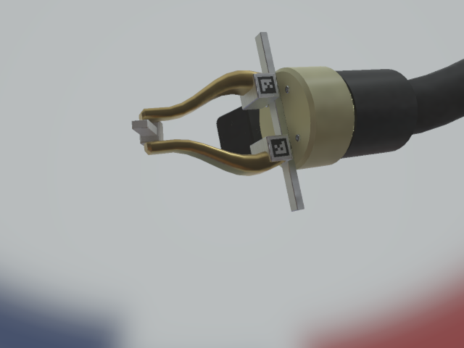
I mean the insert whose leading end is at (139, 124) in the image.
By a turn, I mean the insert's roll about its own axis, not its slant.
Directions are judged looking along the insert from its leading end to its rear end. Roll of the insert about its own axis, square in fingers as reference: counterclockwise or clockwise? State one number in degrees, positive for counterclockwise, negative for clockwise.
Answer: -7
